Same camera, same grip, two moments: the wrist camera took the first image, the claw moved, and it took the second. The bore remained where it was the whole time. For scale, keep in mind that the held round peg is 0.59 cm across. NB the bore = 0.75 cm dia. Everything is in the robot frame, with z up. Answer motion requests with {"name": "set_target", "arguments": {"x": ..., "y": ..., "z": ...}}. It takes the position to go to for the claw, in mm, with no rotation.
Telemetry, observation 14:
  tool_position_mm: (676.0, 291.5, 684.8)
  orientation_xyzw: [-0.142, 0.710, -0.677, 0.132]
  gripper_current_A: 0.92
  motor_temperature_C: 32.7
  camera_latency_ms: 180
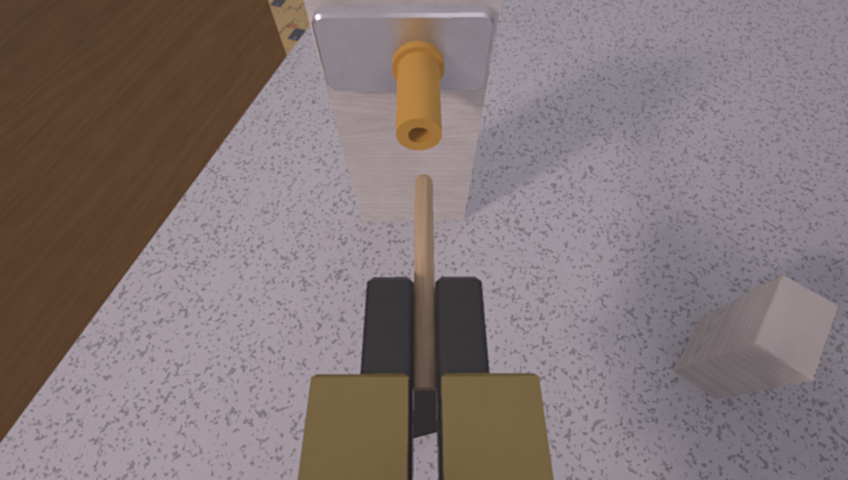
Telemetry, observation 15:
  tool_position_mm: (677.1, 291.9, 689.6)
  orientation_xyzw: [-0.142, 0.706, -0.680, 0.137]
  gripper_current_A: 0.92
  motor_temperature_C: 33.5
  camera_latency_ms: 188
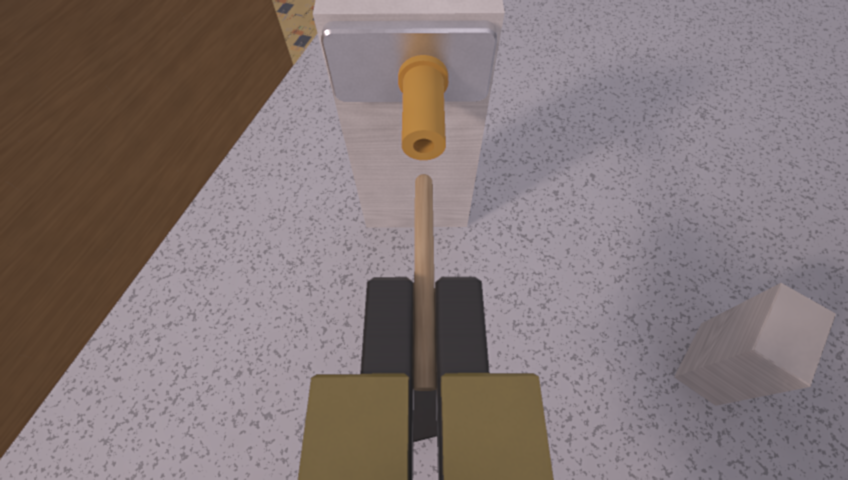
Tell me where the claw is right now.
(677.1, 291.9, 689.6)

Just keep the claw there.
{"name": "set_target", "arguments": {"x": 677.1, "y": 291.9, "z": 689.6}}
